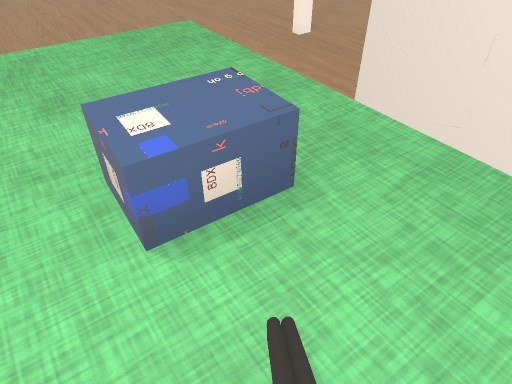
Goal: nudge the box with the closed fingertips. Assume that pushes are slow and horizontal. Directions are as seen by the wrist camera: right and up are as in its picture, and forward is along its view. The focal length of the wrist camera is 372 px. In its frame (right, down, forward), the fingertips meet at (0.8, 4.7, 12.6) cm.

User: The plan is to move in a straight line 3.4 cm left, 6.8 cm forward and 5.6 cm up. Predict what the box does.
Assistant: It slides along with almost no turn.

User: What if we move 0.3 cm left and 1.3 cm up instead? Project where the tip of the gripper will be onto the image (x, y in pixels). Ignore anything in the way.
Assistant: (270, 292)
